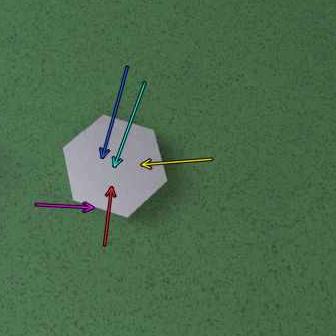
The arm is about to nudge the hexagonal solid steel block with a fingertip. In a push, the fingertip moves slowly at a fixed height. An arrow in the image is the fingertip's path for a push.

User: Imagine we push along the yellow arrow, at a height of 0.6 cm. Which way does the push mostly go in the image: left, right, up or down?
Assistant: left

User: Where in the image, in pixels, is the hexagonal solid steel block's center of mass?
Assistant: (113, 167)

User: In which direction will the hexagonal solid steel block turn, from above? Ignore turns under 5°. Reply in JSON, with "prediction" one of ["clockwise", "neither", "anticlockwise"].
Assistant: {"prediction": "neither"}
